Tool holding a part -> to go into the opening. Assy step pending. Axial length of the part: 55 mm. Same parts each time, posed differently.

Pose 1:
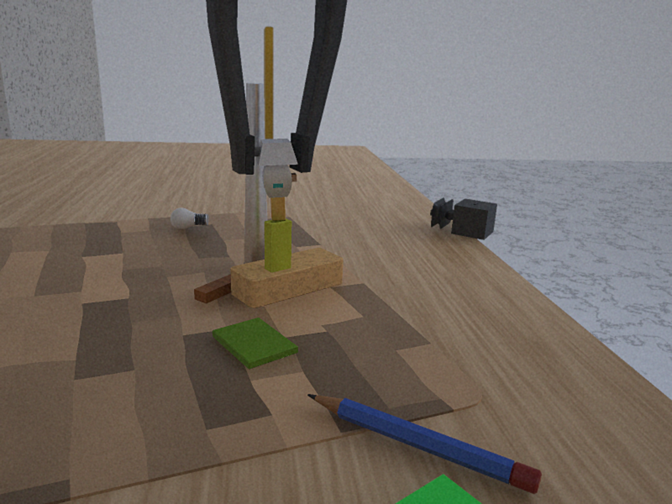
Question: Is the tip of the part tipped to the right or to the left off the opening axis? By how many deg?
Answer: right, 2°
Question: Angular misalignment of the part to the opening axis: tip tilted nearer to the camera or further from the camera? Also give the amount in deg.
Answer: 0°
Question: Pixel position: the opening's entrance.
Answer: (278, 220)
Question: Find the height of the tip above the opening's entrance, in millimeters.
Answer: 0 mm

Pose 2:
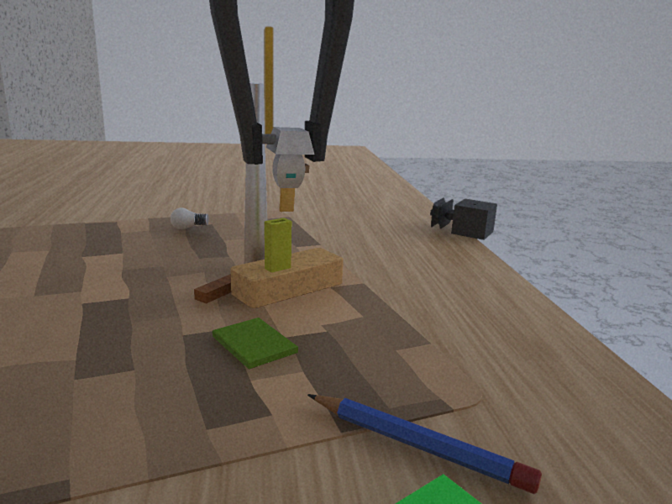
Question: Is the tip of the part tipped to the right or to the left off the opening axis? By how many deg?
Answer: left, 2°
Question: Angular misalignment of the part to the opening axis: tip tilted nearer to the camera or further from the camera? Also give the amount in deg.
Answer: 0°
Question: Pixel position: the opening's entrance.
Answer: (278, 220)
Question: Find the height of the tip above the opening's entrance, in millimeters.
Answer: 10 mm

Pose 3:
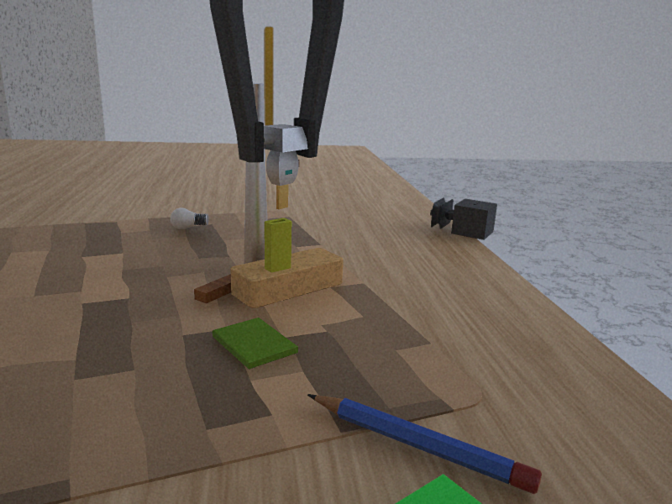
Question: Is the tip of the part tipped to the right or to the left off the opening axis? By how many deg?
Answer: 0°
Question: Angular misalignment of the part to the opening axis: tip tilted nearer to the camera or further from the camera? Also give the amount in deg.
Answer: 0°
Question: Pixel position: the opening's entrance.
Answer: (278, 220)
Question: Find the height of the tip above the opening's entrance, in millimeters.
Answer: 11 mm

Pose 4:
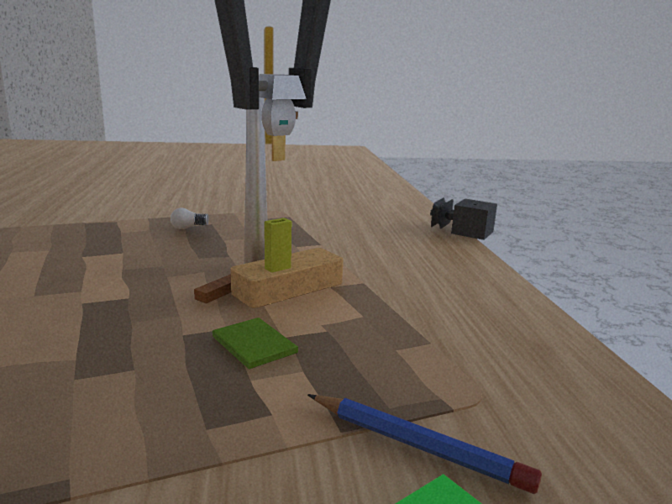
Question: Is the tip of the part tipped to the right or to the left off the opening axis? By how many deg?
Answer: 0°
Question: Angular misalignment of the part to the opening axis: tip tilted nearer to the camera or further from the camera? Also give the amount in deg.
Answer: 0°
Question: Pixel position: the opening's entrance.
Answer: (278, 220)
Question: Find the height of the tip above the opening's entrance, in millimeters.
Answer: 42 mm

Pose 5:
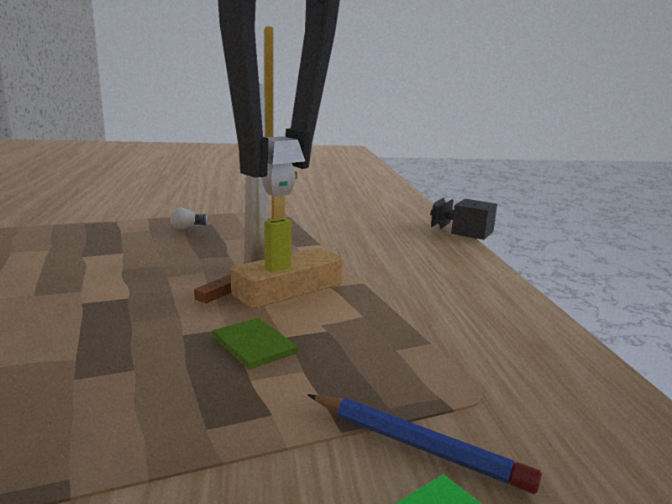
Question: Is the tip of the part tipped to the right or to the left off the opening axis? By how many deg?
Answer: 0°
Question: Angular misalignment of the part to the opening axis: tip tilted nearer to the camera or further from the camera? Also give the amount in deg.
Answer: 0°
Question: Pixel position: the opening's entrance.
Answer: (278, 220)
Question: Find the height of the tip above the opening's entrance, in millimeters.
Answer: 2 mm

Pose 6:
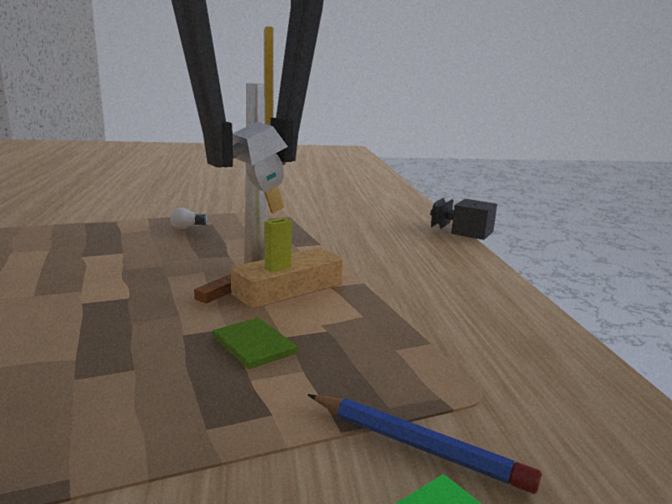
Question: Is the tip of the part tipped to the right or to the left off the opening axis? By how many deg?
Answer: right, 16°
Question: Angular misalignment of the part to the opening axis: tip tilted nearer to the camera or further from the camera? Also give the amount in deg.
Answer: further, 13°
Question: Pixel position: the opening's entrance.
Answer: (278, 220)
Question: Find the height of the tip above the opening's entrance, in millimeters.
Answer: 16 mm

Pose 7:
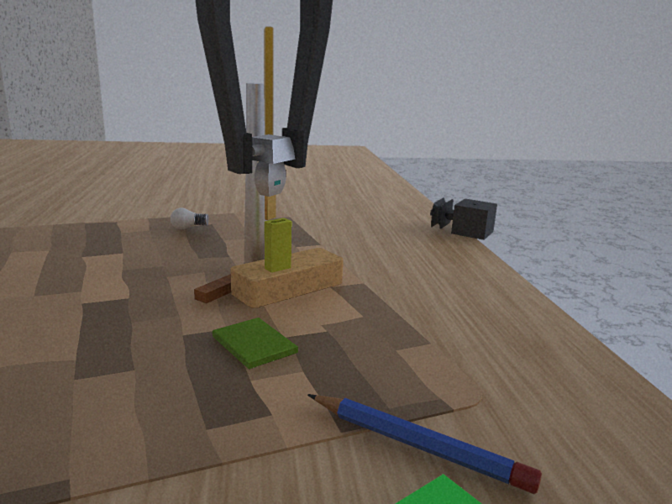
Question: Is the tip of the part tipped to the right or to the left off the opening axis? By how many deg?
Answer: 0°
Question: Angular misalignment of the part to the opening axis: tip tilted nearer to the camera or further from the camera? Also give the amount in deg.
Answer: 0°
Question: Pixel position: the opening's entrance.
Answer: (278, 220)
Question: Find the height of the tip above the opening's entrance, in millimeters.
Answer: 4 mm

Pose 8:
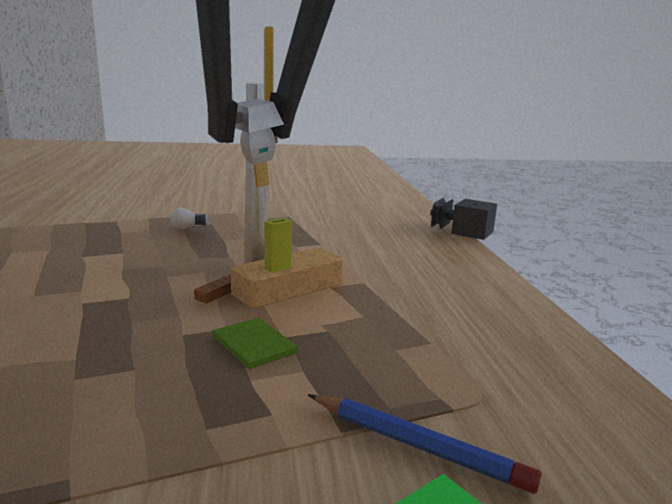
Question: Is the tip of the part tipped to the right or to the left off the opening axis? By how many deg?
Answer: right, 6°
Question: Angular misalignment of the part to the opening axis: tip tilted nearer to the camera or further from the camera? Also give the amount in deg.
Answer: further, 7°
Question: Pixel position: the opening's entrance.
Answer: (278, 220)
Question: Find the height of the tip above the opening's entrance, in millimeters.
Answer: 26 mm
